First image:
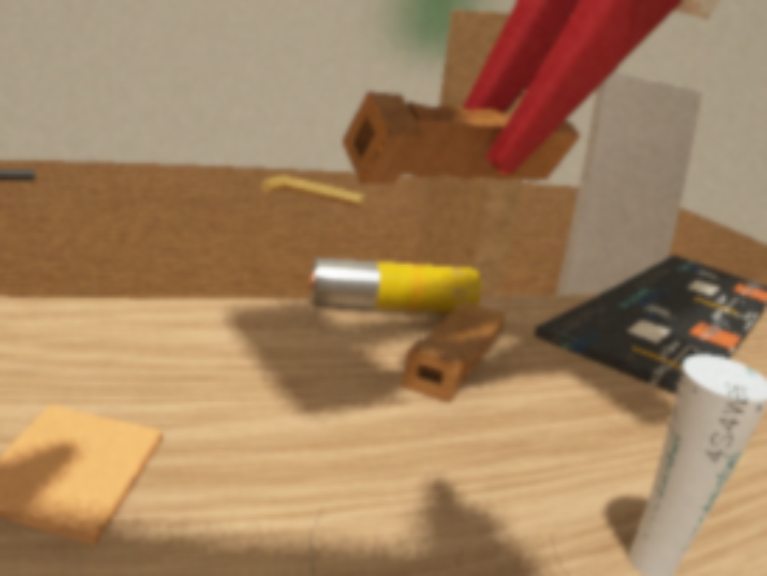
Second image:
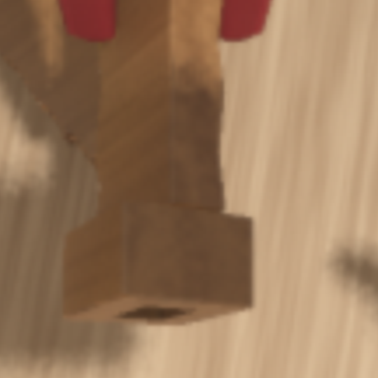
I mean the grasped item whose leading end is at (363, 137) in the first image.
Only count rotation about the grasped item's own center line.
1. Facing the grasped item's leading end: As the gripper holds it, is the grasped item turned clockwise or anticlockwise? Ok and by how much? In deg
27 degrees clockwise
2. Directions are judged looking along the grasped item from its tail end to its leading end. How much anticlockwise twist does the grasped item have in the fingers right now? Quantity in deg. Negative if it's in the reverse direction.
27
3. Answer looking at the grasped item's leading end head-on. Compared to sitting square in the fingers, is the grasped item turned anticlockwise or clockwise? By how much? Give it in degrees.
27 degrees clockwise
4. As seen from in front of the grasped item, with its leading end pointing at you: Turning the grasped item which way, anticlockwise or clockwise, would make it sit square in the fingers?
Anticlockwise
